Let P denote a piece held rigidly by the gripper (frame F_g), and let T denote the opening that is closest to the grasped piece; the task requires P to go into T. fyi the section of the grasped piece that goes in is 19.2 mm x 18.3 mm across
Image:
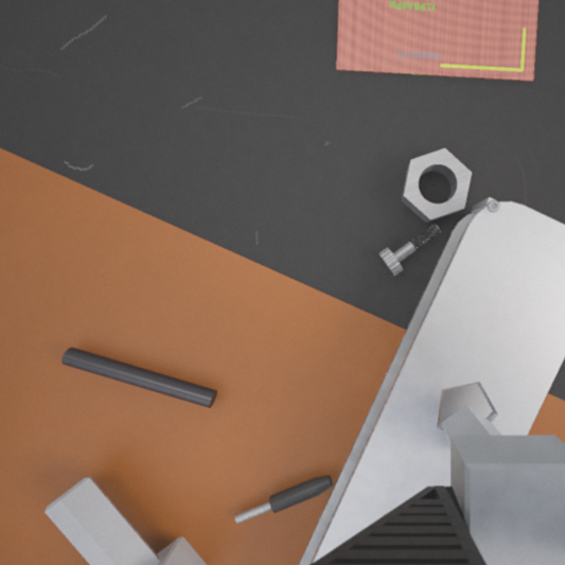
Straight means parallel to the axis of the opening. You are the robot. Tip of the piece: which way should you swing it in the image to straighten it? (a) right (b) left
b
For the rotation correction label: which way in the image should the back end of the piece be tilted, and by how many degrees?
Right, 2°
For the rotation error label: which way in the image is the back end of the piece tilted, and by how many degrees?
Left, 2°
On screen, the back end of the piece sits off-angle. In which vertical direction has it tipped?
Up
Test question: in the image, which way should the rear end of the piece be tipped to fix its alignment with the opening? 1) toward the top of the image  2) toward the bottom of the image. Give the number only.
2
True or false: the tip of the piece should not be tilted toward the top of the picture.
False
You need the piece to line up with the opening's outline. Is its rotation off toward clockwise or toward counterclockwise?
It's off toward counterclockwise.
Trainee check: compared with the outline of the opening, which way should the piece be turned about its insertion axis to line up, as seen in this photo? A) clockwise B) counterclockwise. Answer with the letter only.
A
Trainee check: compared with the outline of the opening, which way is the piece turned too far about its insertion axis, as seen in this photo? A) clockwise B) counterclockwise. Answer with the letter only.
B
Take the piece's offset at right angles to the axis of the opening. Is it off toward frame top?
No
